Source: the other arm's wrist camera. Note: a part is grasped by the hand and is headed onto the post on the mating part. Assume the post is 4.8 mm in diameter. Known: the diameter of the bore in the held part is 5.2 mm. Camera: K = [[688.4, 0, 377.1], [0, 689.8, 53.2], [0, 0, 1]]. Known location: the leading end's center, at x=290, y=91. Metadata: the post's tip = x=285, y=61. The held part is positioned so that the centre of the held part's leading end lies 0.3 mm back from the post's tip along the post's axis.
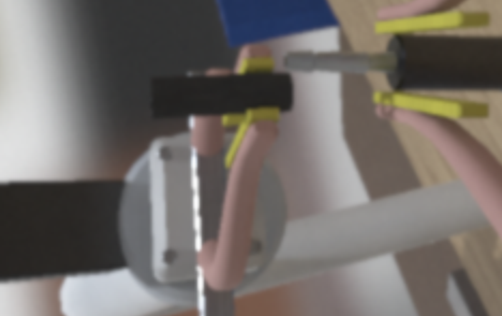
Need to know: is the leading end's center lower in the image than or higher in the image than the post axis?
Lower
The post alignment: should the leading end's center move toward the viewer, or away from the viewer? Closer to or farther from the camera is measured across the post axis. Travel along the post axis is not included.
Away
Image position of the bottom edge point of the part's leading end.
x=290, y=111
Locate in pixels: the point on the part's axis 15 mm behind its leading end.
x=209, y=95
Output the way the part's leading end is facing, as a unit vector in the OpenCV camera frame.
[0.95, -0.03, 0.33]
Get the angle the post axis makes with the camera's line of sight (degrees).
80
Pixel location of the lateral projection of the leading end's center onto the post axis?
x=283, y=61
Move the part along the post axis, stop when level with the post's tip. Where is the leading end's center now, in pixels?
x=291, y=91
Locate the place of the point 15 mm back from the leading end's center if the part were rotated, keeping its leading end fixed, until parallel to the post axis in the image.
x=209, y=91
